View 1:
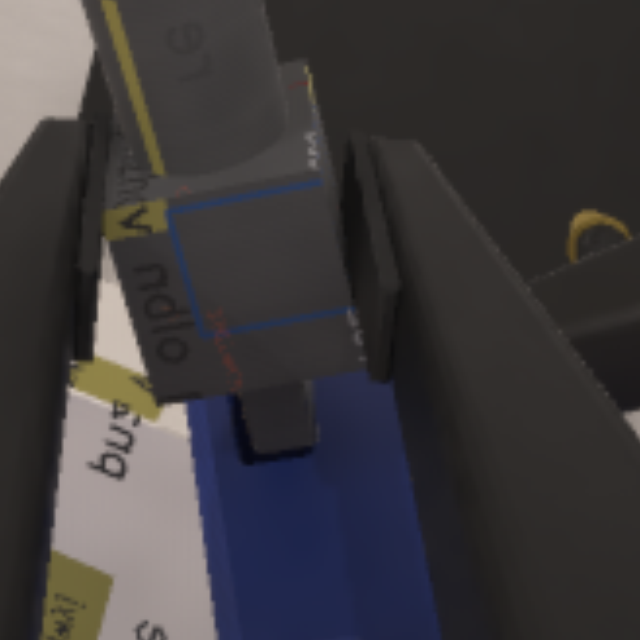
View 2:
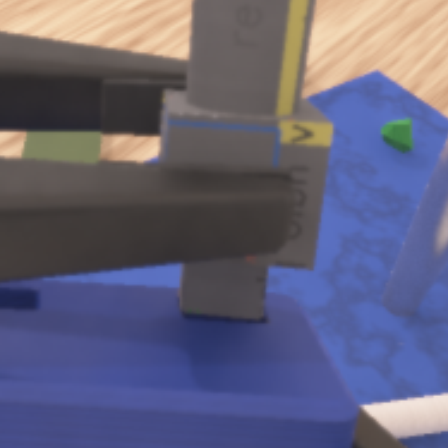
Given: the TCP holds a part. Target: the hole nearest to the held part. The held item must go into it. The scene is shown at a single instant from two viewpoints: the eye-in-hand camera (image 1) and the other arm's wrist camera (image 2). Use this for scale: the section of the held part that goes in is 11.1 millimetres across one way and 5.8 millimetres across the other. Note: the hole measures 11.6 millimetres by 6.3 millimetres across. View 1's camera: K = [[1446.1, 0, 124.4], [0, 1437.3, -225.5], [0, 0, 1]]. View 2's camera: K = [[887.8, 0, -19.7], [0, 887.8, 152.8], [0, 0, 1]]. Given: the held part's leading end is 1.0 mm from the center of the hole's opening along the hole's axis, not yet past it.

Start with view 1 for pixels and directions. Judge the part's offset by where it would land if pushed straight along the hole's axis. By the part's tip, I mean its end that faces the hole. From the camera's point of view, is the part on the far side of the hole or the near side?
The near side
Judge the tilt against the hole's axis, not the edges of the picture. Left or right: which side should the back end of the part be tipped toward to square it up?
Right
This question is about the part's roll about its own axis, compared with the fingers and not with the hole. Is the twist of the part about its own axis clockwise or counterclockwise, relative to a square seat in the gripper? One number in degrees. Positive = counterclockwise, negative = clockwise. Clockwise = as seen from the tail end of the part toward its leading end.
-2
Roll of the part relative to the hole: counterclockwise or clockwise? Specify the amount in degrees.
clockwise, 7°
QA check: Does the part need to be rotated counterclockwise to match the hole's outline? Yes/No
Yes
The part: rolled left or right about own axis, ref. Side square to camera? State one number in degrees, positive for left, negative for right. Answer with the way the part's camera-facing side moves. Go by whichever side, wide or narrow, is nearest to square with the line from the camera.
8
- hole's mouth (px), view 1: [267, 415]
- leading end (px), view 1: [284, 408]
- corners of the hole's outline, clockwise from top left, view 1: [226, 380], [291, 370], [312, 452], [241, 463]
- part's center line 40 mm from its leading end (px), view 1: [176, 14]
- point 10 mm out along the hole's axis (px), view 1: [255, 319]
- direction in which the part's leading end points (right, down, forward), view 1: [0.25, 0.94, 0.23]
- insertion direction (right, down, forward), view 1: [0.14, 0.96, 0.23]
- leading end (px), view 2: [219, 307]
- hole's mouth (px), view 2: [222, 308]
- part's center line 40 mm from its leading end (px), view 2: [250, 20]
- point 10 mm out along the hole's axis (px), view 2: [231, 245]
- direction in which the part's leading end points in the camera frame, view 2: [-0.04, 0.97, 0.24]
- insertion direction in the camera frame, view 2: [-0.03, 0.93, 0.35]
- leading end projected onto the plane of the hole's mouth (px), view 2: [218, 314]
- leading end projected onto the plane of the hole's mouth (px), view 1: [286, 418]
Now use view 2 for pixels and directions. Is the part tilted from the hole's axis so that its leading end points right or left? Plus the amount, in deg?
right, 2°
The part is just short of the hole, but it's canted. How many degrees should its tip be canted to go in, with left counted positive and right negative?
+2°
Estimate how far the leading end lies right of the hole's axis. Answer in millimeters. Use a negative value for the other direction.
-0.4
